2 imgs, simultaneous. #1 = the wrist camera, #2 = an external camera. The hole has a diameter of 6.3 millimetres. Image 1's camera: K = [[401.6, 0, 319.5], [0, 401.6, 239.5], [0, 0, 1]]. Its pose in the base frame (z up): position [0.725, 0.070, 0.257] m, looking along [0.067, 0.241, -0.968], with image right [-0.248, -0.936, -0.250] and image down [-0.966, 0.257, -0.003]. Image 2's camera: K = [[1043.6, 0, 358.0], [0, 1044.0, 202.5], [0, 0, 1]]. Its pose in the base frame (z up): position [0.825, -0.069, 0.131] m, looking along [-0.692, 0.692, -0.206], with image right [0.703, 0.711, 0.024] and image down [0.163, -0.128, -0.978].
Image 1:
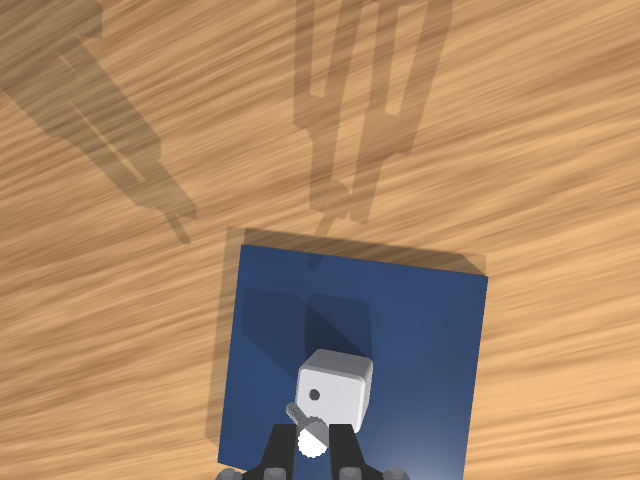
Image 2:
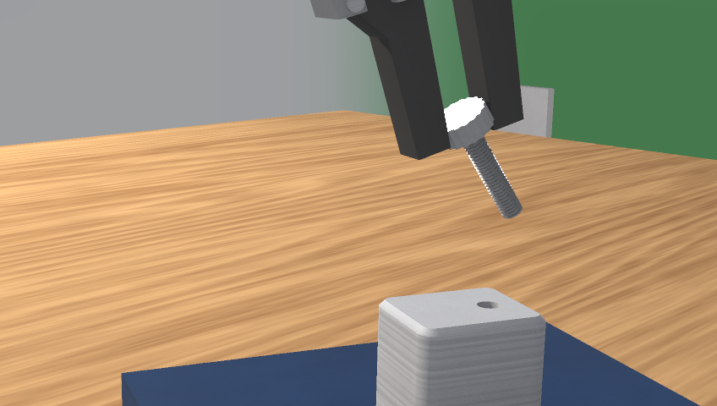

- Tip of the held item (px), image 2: (512, 211)
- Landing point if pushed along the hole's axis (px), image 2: (507, 305)
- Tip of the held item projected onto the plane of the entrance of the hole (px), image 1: (306, 388)
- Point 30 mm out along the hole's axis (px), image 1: (297, 418)
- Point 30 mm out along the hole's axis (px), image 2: (494, 195)

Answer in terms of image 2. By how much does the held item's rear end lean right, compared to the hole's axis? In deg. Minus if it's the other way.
-27

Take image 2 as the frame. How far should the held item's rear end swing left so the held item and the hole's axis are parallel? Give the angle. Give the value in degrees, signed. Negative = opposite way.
-27
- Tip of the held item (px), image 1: (291, 408)
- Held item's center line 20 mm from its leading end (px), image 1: (304, 426)
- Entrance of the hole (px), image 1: (314, 394)

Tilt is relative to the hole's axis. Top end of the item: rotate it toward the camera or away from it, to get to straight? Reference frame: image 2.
Away

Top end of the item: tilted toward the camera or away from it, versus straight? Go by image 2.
Toward

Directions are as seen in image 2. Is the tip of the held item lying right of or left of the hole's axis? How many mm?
Right, 5.0 mm

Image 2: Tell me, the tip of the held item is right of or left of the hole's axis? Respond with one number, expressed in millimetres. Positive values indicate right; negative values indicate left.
5.0
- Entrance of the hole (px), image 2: (488, 304)
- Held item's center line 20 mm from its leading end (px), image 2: (480, 153)

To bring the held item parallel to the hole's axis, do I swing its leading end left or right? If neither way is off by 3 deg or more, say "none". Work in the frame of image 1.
Right

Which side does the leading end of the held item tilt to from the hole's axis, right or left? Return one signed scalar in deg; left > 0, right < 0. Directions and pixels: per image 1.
35
